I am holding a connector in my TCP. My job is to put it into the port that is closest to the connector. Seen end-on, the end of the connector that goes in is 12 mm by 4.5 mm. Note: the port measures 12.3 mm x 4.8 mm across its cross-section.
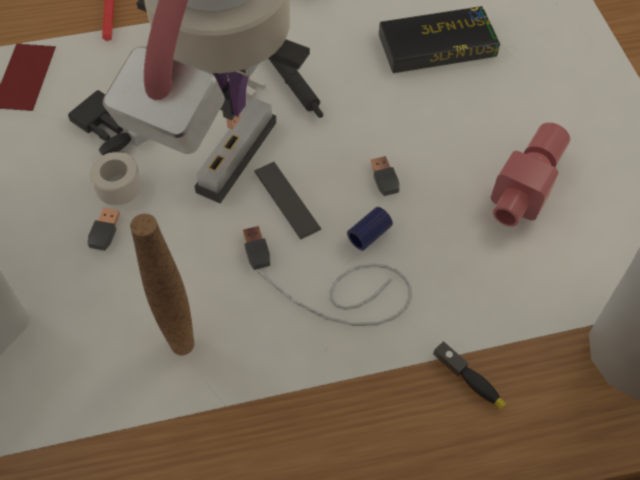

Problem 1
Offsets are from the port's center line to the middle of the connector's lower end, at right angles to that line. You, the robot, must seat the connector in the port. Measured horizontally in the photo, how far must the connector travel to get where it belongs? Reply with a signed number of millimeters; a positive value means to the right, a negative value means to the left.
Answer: -3.8 mm

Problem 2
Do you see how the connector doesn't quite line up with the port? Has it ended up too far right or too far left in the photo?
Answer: It's ended up too far right.

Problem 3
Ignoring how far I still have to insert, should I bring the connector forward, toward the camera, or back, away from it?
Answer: I should bring it forward.
